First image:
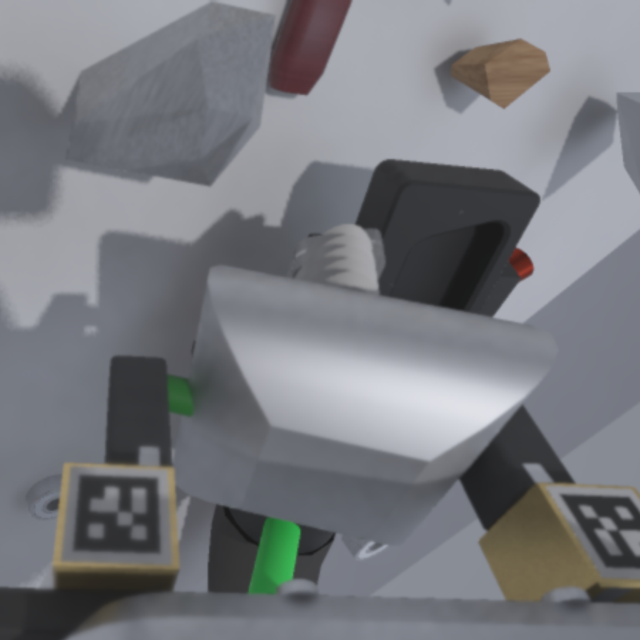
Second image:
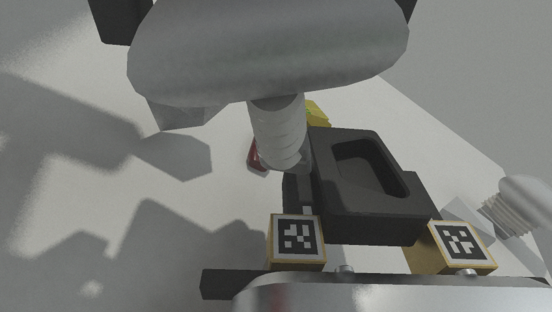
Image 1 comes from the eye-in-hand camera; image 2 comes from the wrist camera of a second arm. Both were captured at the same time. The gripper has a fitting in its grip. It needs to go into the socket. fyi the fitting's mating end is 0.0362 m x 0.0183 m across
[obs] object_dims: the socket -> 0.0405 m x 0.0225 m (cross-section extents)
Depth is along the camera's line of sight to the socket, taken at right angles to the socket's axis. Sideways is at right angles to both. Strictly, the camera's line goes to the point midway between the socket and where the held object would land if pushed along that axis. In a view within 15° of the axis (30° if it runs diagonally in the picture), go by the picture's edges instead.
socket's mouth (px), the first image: (436, 289)
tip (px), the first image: (321, 280)
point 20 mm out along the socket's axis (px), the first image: (473, 333)
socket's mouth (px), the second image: (363, 161)
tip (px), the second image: (283, 146)
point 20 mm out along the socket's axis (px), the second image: (378, 118)
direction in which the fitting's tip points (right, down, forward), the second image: [0.14, 0.73, 0.66]
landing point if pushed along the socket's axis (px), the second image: (282, 153)
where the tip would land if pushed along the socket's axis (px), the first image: (317, 273)

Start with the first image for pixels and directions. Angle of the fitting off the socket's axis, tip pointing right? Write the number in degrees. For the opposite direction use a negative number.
14

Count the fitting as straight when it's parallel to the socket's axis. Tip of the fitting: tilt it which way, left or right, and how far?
14° to the left

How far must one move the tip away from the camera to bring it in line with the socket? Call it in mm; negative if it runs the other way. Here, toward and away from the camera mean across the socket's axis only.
25.7

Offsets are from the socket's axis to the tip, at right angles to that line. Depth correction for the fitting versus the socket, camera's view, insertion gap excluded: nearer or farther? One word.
farther

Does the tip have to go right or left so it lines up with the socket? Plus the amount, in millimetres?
22.0 mm right

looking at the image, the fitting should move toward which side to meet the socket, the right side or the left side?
the right side

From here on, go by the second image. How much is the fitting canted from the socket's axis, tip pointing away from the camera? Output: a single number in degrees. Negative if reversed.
11
